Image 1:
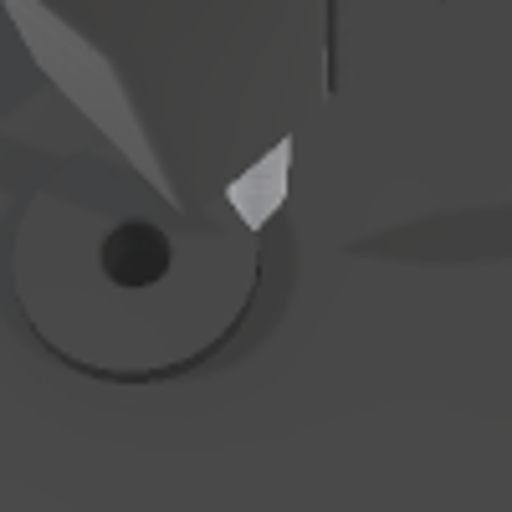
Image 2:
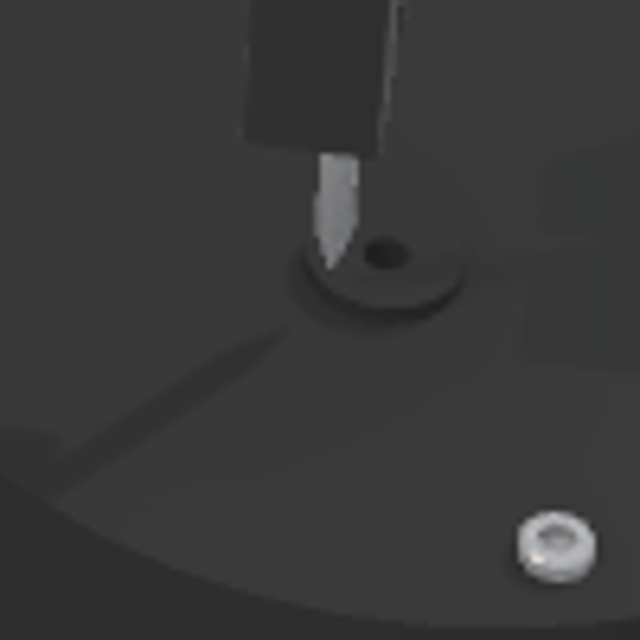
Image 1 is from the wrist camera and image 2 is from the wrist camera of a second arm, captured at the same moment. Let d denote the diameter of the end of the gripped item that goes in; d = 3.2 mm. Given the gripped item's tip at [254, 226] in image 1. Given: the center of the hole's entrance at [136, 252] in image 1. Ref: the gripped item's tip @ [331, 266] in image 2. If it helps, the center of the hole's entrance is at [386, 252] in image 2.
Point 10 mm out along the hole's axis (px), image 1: [122, 181]
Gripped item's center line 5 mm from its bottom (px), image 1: [257, 186]
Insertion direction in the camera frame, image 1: [-0.03, 0.54, 0.84]
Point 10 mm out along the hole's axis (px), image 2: [394, 168]
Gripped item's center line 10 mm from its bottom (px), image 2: [337, 187]
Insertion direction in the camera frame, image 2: [0.02, 0.74, 0.67]
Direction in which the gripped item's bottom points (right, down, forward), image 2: [0.04, 0.69, 0.72]
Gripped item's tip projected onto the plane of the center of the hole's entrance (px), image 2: [329, 287]
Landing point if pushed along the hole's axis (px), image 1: [256, 242]
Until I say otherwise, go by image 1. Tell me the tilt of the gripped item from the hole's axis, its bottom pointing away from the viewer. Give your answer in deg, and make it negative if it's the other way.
-2
